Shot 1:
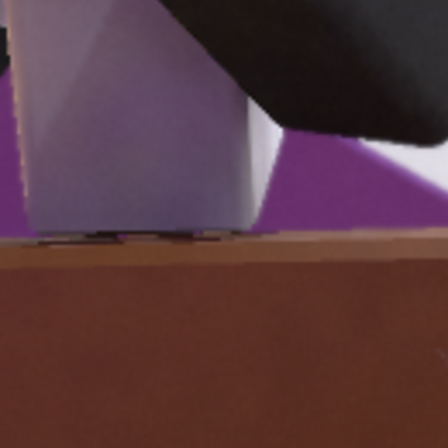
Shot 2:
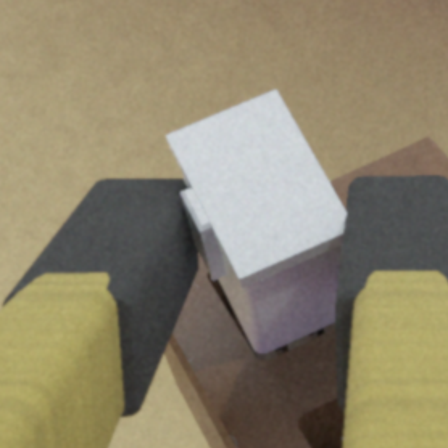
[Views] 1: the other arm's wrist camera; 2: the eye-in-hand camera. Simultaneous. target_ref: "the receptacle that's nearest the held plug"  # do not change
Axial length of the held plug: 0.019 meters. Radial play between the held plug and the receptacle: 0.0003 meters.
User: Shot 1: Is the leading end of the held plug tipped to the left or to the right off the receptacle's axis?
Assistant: Right
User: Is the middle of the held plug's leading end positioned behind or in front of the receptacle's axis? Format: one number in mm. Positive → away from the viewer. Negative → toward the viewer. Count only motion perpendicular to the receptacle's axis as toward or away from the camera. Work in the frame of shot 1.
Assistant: 0.0
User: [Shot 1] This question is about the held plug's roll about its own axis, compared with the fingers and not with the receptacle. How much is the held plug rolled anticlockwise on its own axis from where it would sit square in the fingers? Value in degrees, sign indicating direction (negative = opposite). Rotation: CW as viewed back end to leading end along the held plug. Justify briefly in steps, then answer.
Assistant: Across its leading end, its midline runs from (52, 185) to (270, 180)
Square in the fingers, that would run from (71, 169) to (254, 196)
So it's rolled about 27° anticlockwise
Answer: 27
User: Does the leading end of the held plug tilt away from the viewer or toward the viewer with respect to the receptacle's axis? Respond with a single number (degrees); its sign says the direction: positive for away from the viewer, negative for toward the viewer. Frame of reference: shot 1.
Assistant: 19
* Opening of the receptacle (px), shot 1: (162, 236)
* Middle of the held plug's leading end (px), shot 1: (161, 182)
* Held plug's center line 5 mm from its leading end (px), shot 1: (152, 84)
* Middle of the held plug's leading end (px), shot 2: (274, 275)
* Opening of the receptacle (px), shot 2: (279, 293)
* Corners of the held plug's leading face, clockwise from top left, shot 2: (197, 238), (290, 198), (354, 314), (257, 358)
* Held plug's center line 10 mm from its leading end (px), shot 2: (266, 228)
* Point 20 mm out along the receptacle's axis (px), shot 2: (235, 149)
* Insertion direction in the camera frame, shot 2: [0.19, 0.71, 0.68]
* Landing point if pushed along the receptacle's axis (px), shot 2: (280, 293)
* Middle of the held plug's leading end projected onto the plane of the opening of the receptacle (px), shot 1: (163, 236)
